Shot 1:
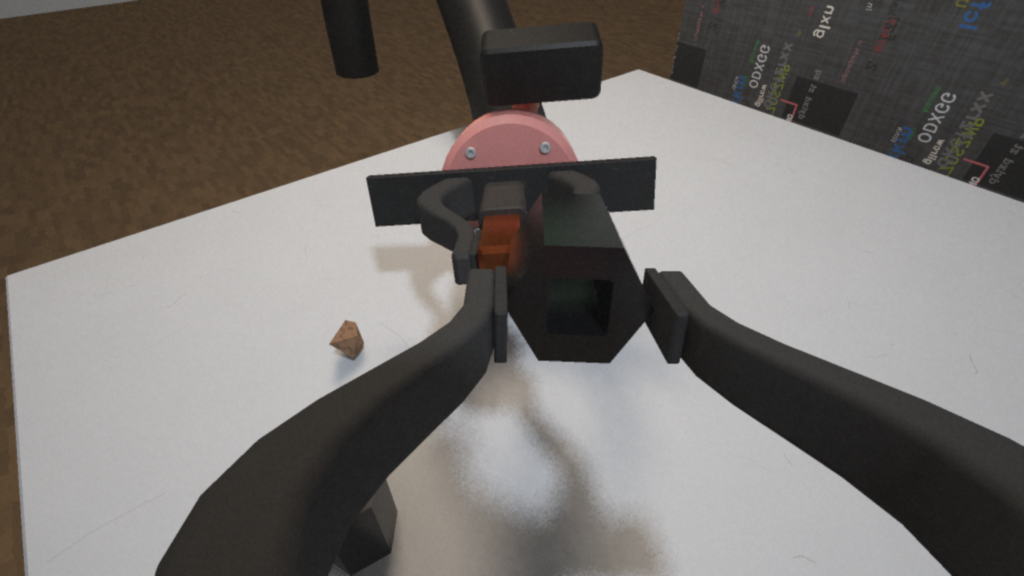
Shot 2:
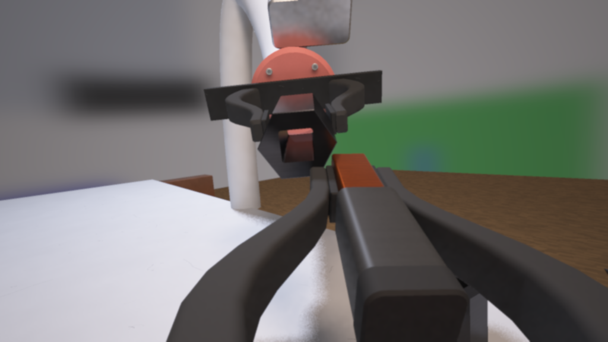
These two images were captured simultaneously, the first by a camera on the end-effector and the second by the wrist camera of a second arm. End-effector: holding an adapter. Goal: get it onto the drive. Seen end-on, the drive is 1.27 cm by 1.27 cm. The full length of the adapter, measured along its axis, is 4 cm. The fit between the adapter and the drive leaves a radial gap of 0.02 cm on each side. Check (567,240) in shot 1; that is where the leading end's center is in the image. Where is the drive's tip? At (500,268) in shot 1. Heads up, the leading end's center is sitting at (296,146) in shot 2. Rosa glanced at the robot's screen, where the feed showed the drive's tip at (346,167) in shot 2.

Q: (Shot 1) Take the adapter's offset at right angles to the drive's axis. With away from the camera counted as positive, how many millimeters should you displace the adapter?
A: 7.6 mm

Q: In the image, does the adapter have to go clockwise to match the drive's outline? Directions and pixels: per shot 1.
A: No.

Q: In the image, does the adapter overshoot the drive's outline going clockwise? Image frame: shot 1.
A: Yes.

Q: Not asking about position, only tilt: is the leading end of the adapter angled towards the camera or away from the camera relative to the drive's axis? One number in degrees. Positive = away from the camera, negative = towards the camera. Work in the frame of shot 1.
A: 0

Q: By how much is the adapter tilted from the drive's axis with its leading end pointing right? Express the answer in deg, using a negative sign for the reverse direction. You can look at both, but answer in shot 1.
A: 2

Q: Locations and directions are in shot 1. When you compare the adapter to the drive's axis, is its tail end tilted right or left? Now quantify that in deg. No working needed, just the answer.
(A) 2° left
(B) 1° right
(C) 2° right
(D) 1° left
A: A
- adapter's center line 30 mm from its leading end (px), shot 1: (575,287)
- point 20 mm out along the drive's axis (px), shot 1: (498,298)
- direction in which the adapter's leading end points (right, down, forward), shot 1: [0.04, -0.43, 0.90]
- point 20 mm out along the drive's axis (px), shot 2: (339,150)
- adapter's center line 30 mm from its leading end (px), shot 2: (298,126)
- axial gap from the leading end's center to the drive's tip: 2.7 mm
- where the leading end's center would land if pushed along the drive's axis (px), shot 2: (296,148)
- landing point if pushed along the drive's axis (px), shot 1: (566,237)

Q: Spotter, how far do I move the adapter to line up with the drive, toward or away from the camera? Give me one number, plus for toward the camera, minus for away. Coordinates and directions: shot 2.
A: -12.2 mm

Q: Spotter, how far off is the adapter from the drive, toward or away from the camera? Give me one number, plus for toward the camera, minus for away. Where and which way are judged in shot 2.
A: +12.2 mm
